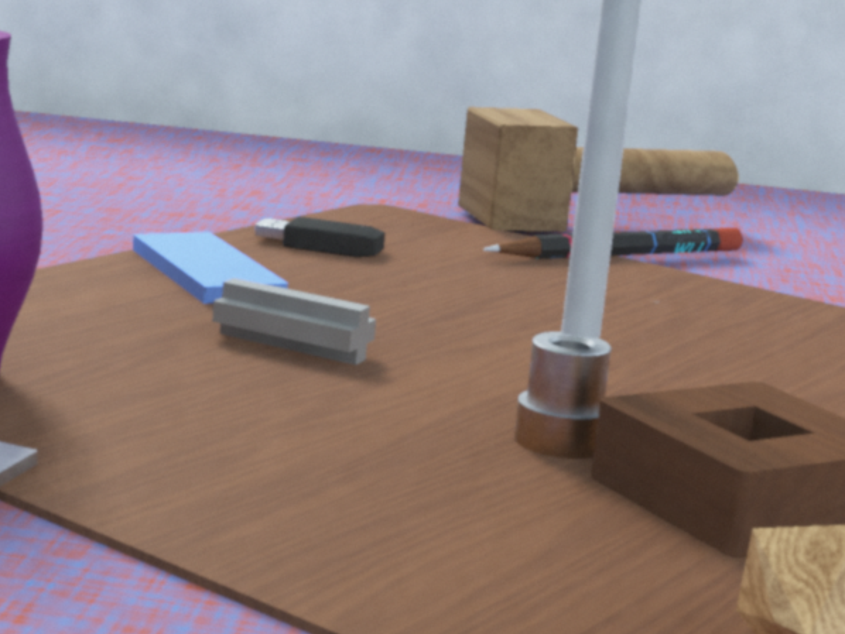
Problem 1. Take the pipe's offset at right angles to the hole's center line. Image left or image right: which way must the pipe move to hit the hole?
Image left
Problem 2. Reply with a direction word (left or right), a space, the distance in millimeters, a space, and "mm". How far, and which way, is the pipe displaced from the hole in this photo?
right 1.9 mm
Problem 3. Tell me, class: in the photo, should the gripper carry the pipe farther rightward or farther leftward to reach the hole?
It should carry it farther leftward.
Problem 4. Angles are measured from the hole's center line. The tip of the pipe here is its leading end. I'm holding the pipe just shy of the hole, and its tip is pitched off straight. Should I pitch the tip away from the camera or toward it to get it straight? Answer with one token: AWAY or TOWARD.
AWAY
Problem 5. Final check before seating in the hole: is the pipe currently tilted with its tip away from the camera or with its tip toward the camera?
It is tilted with its tip 9° toward the camera.
